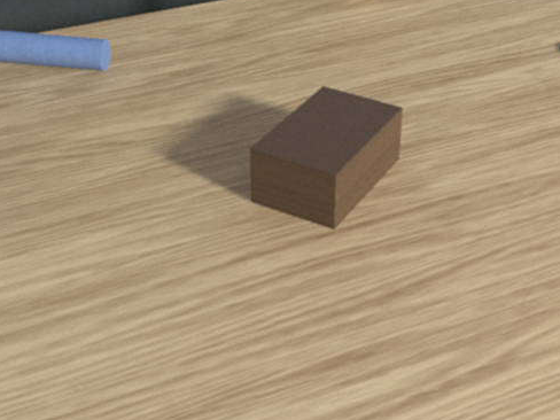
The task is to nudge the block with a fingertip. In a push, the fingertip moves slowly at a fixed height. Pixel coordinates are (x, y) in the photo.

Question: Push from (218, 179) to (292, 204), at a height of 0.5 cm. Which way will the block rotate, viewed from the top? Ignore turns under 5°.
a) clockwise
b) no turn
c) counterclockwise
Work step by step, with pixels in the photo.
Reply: In the photo, it goes mostly right.
The center of mass is at (328, 153). Projected to the push's height, it's at (327, 172).
The push's line passes below the center of mass.
Pushing right, below the center of mass, turns it counterclockwise.
Answer: c
